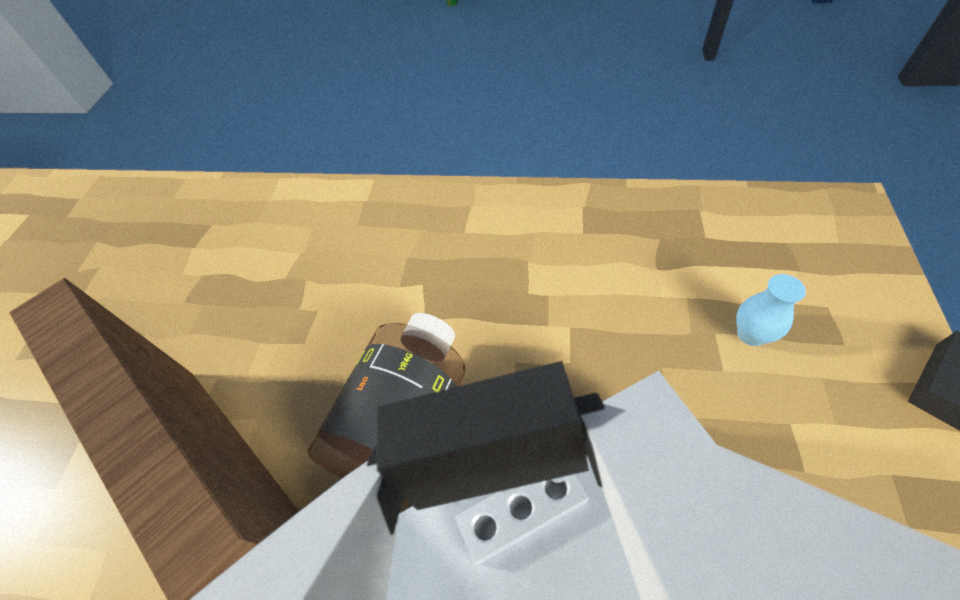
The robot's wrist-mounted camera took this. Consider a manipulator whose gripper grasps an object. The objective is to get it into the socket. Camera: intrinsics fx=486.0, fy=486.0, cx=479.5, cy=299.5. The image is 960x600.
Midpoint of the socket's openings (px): (520, 507)
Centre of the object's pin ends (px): (508, 483)
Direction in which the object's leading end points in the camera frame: [0.22, 0.63, 0.74]
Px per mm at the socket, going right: 3.4
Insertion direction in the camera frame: [0.17, 0.52, 0.84]
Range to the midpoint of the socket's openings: 15.7 cm
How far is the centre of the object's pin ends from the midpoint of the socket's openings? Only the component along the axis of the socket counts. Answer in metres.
Hard to tell when looking along the axis: roughly 0.0240 to 0.0400 m. A side view would settle it.
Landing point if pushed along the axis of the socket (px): (521, 506)
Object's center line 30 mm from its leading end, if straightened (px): (489, 451)
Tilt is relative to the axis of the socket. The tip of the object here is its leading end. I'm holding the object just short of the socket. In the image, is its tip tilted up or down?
Down
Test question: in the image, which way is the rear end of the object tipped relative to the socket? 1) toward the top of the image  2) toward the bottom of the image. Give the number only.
1
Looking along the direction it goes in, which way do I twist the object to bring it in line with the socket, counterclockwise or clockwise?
Twist it 16° counterclockwise.
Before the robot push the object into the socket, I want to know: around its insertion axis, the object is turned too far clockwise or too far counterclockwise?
Too far clockwise
